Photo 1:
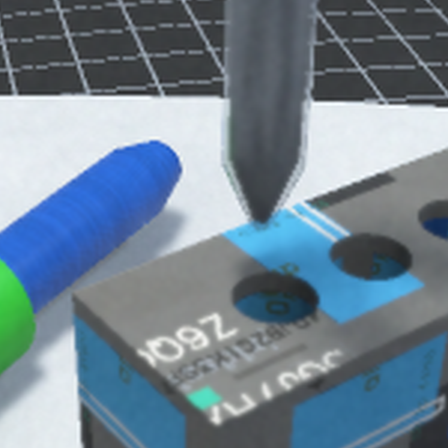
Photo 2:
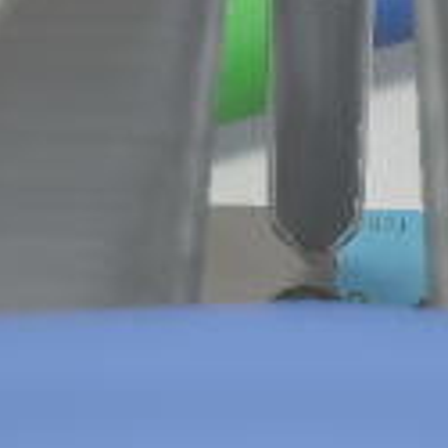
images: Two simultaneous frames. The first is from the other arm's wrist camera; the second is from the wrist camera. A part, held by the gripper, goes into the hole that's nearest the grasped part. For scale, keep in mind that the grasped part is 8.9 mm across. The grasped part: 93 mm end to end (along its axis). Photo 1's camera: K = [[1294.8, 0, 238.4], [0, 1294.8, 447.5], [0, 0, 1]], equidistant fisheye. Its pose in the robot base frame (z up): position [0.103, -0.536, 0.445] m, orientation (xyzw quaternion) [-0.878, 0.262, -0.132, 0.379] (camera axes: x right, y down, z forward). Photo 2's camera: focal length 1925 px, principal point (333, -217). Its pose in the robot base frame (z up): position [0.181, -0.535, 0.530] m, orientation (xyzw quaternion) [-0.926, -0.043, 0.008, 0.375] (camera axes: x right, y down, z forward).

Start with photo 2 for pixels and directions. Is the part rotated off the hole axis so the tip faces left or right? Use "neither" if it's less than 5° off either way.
neither
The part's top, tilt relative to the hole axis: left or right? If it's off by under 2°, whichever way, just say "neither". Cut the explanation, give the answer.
neither
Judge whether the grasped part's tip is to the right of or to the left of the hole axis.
right
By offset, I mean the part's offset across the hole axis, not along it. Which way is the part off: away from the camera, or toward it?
away
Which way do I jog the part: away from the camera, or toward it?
toward
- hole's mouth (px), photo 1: (275, 297)
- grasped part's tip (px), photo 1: (260, 225)
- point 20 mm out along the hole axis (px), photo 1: (284, 137)
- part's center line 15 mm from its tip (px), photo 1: (266, 102)
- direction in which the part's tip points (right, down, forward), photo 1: [-0.03, 0.73, 0.68]
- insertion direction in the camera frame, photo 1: [-0.03, 0.73, 0.68]
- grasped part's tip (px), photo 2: (314, 255)
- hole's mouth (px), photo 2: (305, 331)
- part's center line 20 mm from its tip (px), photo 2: (317, 135)
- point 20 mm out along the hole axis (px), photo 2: (306, 219)
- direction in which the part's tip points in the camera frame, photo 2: [-0.02, 0.70, 0.72]
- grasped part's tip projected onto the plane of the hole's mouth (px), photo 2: (314, 293)
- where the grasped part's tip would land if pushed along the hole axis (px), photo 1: (257, 277)
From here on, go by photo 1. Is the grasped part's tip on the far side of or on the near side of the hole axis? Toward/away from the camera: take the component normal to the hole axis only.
far side
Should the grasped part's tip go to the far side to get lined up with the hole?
no
